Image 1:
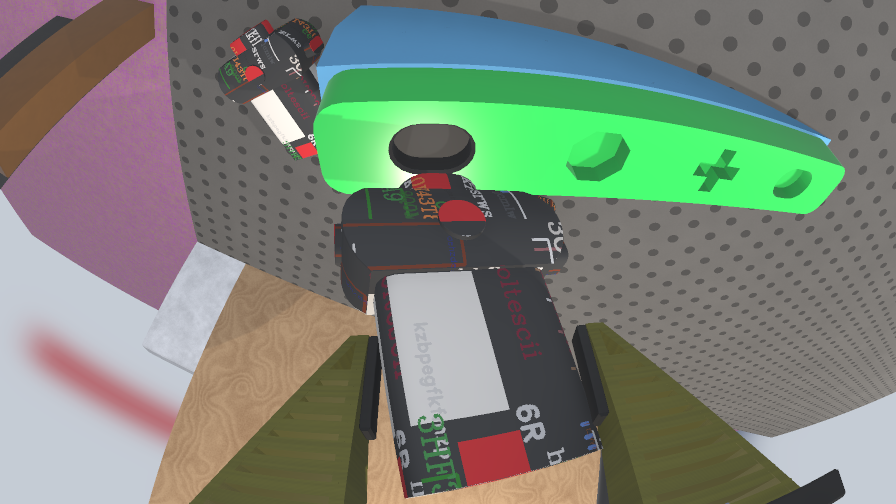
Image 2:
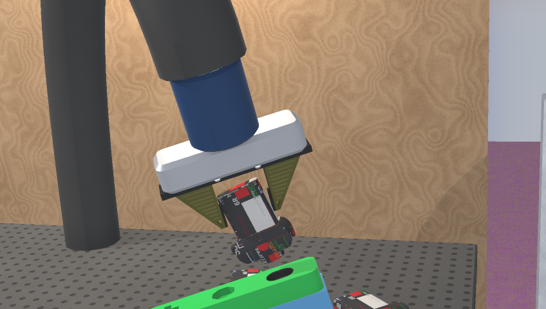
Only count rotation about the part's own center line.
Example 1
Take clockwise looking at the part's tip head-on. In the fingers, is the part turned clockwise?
no
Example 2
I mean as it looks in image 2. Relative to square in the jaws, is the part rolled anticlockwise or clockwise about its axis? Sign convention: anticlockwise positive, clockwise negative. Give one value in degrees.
-16
